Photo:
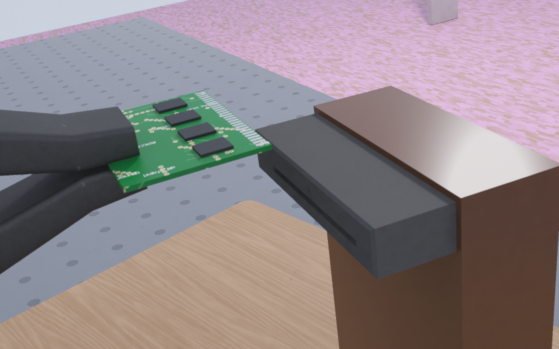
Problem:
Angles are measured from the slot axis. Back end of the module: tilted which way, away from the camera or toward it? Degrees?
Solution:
Toward the camera, 2°
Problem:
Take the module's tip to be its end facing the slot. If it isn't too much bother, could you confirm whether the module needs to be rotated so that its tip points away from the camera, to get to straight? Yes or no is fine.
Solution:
No
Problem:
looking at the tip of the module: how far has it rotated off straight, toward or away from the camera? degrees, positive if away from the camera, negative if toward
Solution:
+2°
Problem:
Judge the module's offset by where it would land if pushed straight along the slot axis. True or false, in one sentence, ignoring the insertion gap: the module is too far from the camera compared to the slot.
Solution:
True, it is too far from the camera.
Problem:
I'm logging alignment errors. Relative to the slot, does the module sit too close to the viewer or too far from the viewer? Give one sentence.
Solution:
It sits too far from the viewer.
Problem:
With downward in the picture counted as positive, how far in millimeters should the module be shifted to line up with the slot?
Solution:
+31.7 mm
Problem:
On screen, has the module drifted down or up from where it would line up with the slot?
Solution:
Up
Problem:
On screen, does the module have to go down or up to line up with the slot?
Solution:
Down
